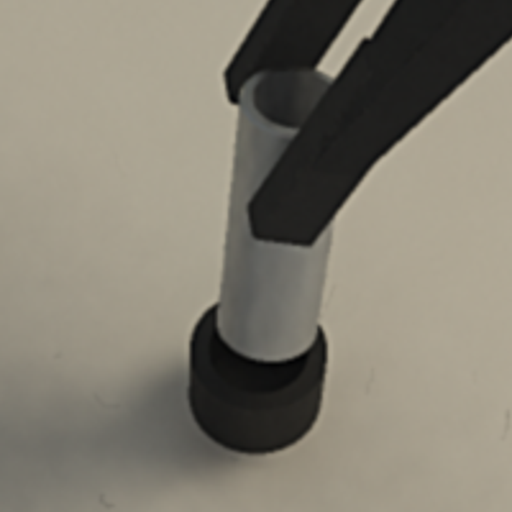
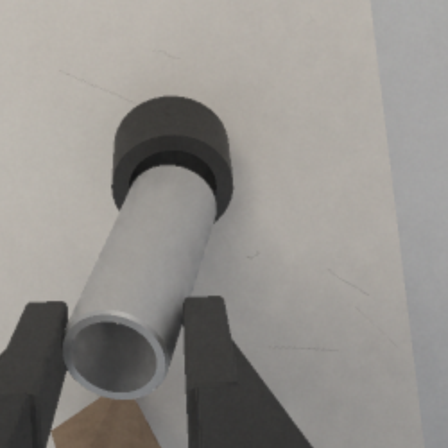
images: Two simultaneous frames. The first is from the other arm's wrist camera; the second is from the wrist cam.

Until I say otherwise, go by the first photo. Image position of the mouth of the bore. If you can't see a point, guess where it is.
(258, 349)
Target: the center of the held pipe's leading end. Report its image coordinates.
(267, 323)
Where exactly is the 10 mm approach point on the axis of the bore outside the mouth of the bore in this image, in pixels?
(261, 318)
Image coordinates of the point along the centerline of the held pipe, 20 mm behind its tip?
(278, 236)
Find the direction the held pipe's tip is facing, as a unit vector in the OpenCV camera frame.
[-0.09, 0.62, 0.78]
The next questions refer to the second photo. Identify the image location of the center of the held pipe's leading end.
(172, 205)
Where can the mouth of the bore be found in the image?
(172, 188)
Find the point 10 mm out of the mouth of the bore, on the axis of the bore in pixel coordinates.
(173, 216)
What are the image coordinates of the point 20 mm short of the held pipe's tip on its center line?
(150, 261)
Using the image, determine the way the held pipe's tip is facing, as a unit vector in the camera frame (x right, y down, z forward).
[0.16, -0.51, 0.84]
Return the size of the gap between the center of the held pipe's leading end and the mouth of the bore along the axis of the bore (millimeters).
7.9
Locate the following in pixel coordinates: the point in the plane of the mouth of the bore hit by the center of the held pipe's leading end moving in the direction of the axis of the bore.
(171, 182)
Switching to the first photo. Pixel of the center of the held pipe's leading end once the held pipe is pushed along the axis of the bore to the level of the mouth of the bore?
(265, 348)
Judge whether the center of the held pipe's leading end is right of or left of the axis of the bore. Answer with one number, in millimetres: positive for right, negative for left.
+1.1
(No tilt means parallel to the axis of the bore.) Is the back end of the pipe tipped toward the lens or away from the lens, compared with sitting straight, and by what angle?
Away from the lens, 12.2°
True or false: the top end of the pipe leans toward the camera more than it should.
False
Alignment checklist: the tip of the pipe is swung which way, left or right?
left
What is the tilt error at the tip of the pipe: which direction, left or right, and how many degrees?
Left, 2.0°
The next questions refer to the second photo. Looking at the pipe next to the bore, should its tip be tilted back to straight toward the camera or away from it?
Its tip should be tilted back toward the camera.
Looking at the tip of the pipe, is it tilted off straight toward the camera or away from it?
Away
